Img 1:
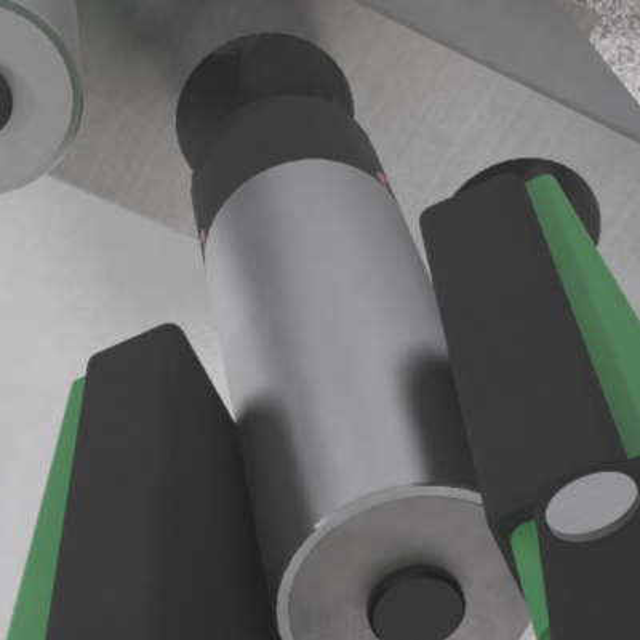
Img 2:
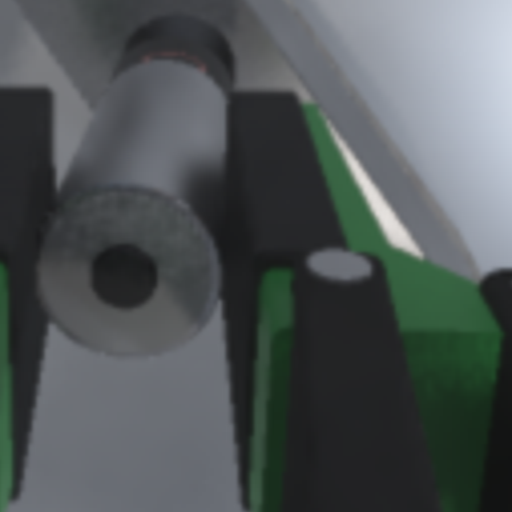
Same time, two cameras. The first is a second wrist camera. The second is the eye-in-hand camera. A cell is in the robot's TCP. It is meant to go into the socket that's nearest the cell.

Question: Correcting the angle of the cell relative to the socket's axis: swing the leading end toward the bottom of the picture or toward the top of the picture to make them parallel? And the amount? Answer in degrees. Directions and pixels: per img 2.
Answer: down, 0.2 degrees
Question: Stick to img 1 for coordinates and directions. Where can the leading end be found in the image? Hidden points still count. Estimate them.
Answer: [284, 183]
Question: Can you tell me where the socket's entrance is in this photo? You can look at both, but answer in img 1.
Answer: [265, 119]
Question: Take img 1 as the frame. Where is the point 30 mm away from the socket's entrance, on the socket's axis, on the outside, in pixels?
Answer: [305, 250]
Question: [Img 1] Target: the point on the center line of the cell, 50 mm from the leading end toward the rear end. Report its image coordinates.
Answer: [374, 473]
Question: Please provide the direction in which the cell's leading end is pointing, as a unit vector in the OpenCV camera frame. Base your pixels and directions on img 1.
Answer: [-0.10, -0.55, 0.83]
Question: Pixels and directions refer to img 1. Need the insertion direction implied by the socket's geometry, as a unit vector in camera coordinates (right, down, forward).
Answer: [-0.11, -0.56, 0.83]
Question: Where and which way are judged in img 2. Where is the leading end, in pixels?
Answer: [170, 96]
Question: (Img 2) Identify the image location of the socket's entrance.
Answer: [177, 71]
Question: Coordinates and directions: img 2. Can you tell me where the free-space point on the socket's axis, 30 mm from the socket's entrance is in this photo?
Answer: [163, 123]
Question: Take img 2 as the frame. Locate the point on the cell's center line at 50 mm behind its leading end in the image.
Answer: [139, 217]
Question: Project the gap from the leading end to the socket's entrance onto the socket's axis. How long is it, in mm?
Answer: 16 mm
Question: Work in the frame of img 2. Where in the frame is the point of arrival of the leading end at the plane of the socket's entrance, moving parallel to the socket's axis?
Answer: [177, 71]
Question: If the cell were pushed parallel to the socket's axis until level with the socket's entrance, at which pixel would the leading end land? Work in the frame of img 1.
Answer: [265, 120]
